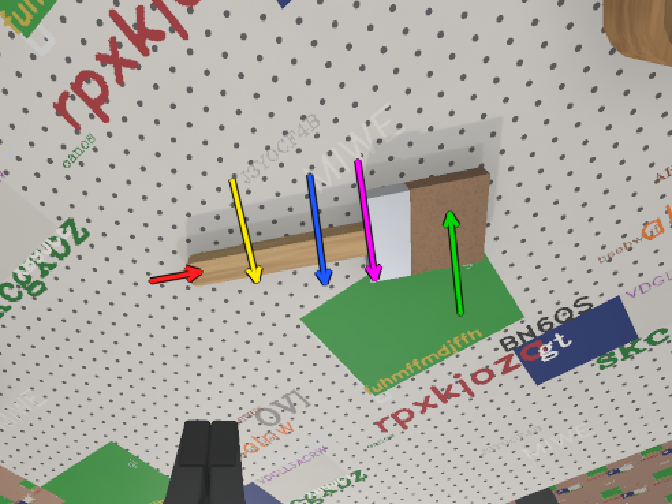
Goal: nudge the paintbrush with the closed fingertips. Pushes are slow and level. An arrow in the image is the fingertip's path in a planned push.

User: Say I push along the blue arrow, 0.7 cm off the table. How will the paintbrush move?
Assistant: It slides, and turns counterclockwise by about 30° (seen from above).
